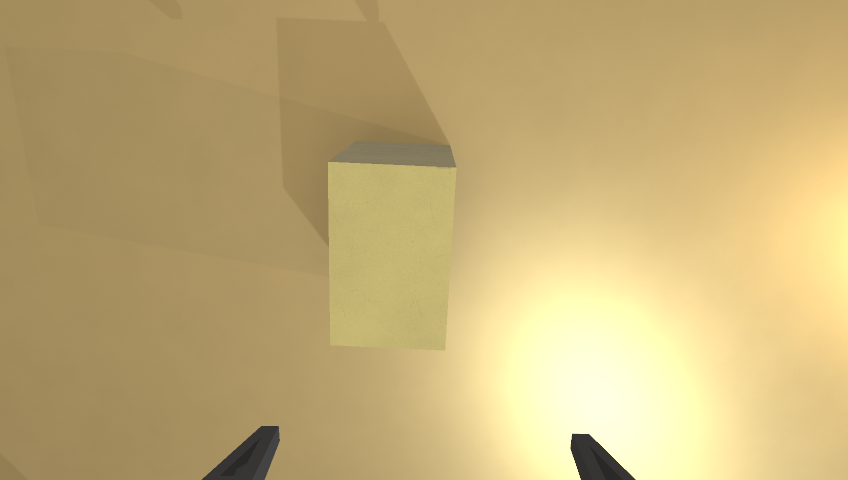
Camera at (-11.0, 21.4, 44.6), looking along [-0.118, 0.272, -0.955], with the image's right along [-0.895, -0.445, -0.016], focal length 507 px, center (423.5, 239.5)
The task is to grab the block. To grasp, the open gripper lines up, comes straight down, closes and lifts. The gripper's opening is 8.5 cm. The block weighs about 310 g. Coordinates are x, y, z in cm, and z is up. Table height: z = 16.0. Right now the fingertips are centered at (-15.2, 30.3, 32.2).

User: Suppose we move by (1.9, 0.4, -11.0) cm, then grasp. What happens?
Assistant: It's held firmly, and lifts cleanly.
